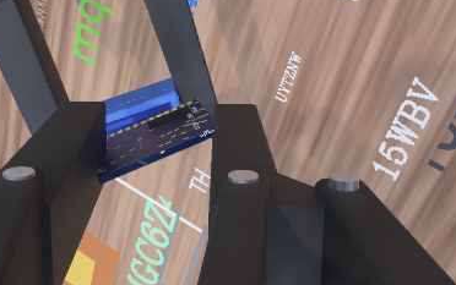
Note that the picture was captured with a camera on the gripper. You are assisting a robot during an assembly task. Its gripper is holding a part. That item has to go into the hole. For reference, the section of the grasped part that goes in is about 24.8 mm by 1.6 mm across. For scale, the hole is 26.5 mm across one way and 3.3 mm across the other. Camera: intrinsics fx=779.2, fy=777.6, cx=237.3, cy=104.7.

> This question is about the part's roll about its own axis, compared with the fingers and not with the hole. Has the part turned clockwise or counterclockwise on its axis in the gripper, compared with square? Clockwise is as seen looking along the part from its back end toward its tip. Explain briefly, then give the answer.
Across its tip, its midline runs from [102, 141] to [197, 101]
Square in the fingers, that would run from [98, 121] to [201, 121]
So it's rolled about 23° counterclockwise
=> Counterclockwise
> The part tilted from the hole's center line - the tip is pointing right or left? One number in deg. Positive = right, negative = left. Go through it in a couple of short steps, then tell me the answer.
Tip at [150, 121]
30 mm back along its center line: [156, 144]
If it were straight, that would be at [145, 155]
The difference has a component of 11.4 px right
At about 4.92 px/mm, that's 11.4 / 4.92 = 2.3 mm
Its back end leans asin(2.3 / 30) = 4° that way, so its tip points left
=> -4
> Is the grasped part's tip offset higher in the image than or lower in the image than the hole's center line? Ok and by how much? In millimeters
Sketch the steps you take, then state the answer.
Tip at [150, 121], hole at [124, 123]
Gap along the axis ≈ 15.9 mm
Pushed straight in, it lands at [152, 107]
Its miss has a component of 15.9 px up in the image
Scale that way ≈ 3.71 px/mm
Offset = 15.9 / 3.71 = 4.3 mm
=> Higher, 4.3 mm
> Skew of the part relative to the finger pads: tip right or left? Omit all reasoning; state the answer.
Left
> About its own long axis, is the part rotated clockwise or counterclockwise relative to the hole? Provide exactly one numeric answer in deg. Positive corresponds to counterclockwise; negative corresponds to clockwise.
3
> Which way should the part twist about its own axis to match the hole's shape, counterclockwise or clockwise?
Clockwise
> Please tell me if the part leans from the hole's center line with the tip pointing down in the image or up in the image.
Down
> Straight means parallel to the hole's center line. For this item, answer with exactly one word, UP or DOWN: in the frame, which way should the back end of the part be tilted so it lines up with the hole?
DOWN
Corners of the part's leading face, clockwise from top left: [101, 138], [196, 98], [199, 104], [104, 144]
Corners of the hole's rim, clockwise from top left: [74, 134], [170, 101], [174, 113], [79, 145]
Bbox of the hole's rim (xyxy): [74, 101, 174, 145]
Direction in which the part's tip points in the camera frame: [-0.15, -0.14, 0.98]
